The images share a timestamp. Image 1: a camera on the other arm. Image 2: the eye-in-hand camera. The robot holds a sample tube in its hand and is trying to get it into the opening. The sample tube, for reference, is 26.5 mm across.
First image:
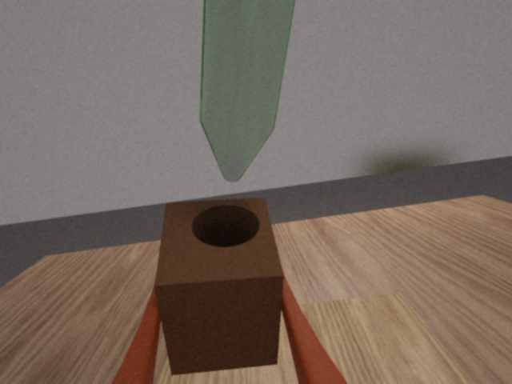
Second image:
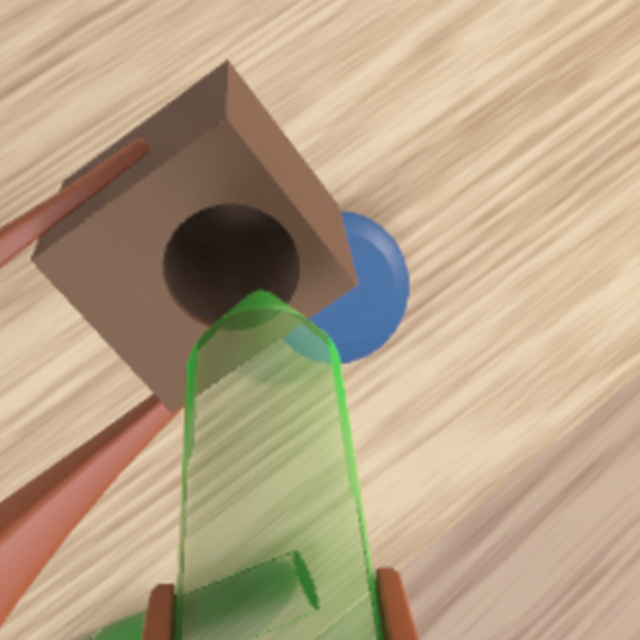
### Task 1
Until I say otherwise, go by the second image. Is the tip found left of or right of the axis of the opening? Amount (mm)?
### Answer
Right, 5.3 mm
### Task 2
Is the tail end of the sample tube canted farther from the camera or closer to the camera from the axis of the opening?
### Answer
Farther
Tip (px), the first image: (231, 177)
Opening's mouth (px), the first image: (225, 224)
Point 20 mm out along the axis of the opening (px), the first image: (224, 182)
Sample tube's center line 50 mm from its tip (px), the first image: (245, 43)
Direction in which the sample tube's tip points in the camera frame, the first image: [-0.12, 0.80, 0.59]
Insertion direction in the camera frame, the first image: [-0.01, 0.84, 0.55]
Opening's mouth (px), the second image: (231, 268)
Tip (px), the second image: (260, 306)
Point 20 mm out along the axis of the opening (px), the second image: (231, 307)
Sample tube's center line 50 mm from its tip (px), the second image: (269, 469)
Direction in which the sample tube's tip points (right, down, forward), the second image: [-0.13, -0.53, 0.84]
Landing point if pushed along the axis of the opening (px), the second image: (258, 268)
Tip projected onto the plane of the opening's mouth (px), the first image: (232, 217)
